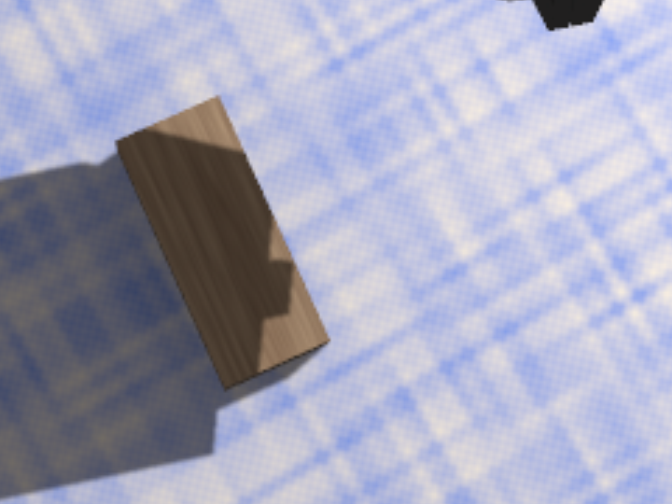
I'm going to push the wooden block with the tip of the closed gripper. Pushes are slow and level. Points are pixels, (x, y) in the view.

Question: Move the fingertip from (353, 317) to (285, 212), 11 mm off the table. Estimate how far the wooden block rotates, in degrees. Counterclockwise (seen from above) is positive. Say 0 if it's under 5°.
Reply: 0
